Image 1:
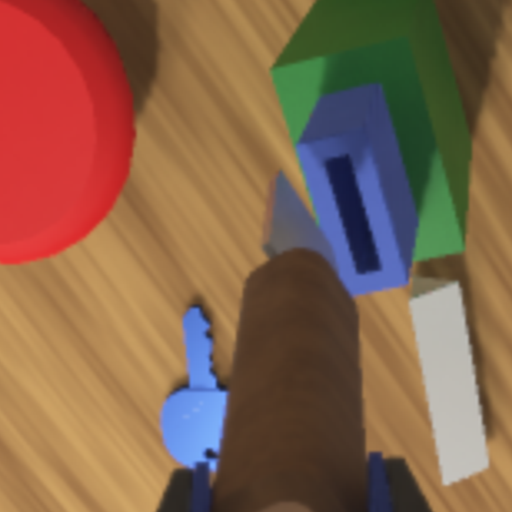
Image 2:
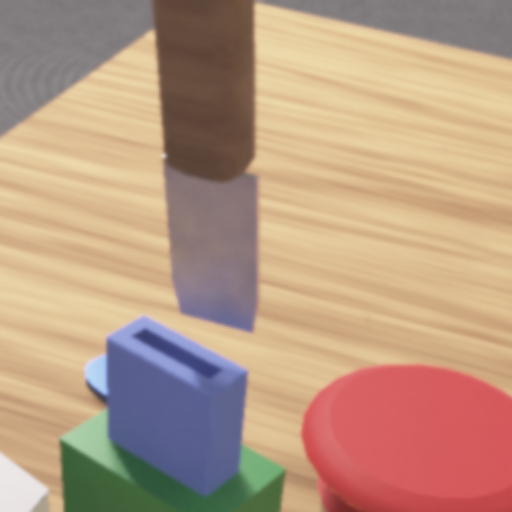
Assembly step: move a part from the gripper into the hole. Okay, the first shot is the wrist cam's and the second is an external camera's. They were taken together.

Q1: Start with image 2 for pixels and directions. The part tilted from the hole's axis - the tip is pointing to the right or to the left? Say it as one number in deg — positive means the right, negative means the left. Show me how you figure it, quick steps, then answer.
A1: Tip at [217, 322]
50 mm back along its center line: [207, 86]
If it were straight, that would be at [233, 73]
The difference has a component of 25.6 px to the left
At about 6.0 px/mm, that's 25.6 / 6.0 = 4.3 mm
Its rear end leans asin(4.3 / 50) = 5° that way, so its tip points to the right
Answer: +5

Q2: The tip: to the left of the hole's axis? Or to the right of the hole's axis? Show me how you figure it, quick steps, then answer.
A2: Tip at [217, 322], hole at [176, 352]
Gap along the axis ≈ 7.2 mm
Pushed straight in, it lands at [215, 352]
Its miss has a component of 38.4 px to the right
Scale that way ≈ 4.91 px/mm
Offset = 38.4 / 4.91 = 7.8 mm
Answer: right

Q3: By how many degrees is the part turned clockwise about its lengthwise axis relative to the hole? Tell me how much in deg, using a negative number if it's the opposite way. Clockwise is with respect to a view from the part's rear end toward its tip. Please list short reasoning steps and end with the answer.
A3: Across its tip, its midline runs from [181, 313] to [253, 332]
Matched to the hole, that would run from [187, 307] to [247, 338]
So it's rolled about 16° anticlockwise
Answer: -16

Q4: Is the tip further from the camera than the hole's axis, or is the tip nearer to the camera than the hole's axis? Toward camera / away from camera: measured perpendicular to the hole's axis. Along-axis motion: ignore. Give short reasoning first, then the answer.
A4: Image 2: tip at [217, 322], hole at [176, 352]
Image 1: tip at [305, 209], hole at [353, 215]
Let g be the gap along the axis, d the offset away from image 2's camera, and s the offset to the right in image 2
s ≈ 7.8 mm
In image 2 it looks 6.4 mm out along the axis: 0.82 g + 0.57 d - 0.01 s = 6.4
In image 1 it looks 1.3 mm out along the axis: 0.39 g + 0.86 d - 0.32 s = 1.3
Solving: g = 7.1 mm, d = 1.2 mm
Answer: further

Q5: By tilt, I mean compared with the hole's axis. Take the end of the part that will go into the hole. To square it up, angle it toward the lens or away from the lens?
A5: Toward the lens

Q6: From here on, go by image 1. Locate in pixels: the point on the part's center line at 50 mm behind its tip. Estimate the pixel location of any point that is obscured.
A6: [299, 346]

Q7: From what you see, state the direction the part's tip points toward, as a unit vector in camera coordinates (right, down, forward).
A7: [0.05, -0.38, 0.92]

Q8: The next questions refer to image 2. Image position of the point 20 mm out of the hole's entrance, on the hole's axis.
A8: [179, 266]

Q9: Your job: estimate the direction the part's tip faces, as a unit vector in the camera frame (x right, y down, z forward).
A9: [-0.03, 0.66, 0.75]

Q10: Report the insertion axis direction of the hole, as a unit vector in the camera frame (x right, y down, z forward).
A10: [-0.11, 0.74, 0.66]

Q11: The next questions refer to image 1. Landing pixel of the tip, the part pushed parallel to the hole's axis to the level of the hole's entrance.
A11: [311, 193]

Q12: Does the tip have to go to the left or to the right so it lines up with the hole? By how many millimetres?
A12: right, 7.8 mm

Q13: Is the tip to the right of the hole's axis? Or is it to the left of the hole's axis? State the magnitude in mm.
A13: left, 7.8 mm

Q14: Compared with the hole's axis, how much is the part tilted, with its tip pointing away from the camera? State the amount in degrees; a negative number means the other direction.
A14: +5

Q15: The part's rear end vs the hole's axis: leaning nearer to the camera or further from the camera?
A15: nearer
